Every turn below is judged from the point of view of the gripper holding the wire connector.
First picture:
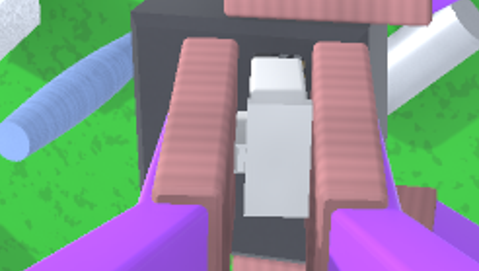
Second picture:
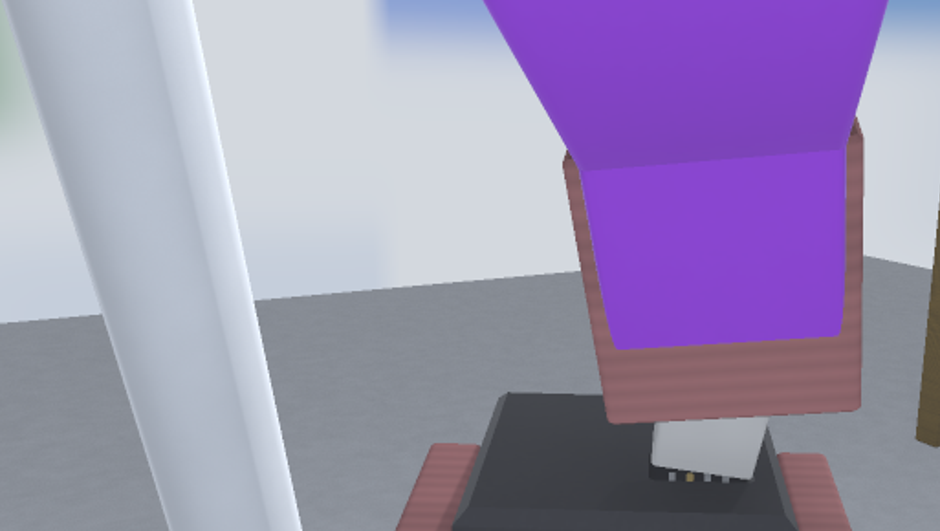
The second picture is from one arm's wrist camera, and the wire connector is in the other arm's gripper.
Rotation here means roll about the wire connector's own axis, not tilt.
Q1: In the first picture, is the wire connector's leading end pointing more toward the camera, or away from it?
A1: Away
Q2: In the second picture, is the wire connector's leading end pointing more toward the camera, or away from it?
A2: Away
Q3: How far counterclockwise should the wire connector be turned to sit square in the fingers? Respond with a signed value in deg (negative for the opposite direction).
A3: 0
